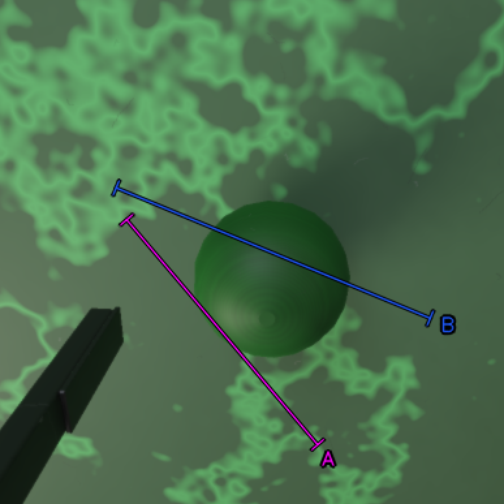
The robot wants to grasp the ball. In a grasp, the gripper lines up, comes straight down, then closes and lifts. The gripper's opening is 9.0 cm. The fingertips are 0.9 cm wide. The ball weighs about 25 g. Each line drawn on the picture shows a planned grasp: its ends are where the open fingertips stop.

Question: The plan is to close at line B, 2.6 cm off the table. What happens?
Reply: It's held firmly, and lifts cleanly.
